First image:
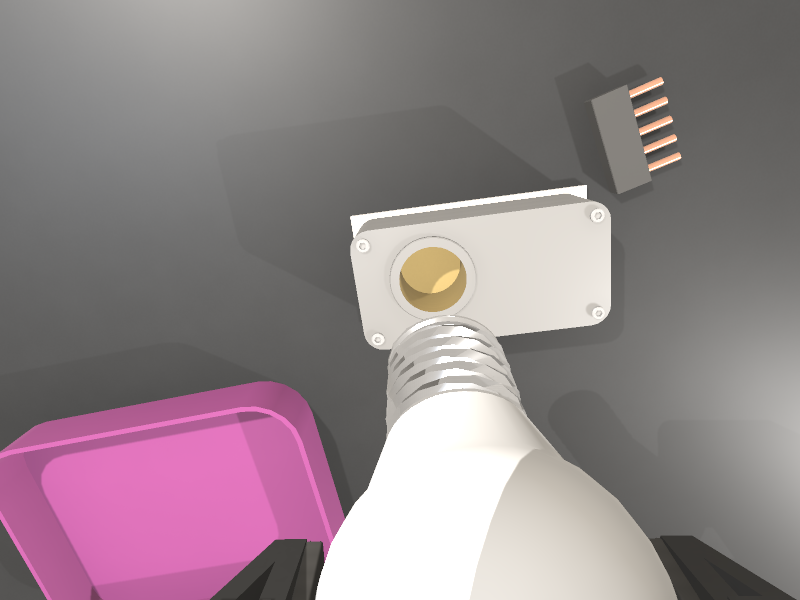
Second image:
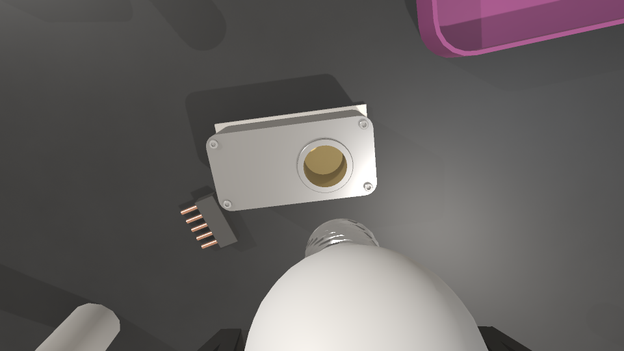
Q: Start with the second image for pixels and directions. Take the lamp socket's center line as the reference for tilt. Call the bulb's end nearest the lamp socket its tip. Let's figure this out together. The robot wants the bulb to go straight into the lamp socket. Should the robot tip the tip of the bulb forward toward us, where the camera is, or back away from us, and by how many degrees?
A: Forward toward us, 11 degrees.
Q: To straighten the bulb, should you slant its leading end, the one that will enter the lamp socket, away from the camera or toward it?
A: toward
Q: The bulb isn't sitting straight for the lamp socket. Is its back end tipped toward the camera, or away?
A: Toward
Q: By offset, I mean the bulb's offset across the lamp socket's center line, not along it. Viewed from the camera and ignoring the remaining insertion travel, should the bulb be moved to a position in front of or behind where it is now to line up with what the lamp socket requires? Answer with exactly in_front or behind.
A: in_front
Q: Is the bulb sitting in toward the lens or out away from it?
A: out
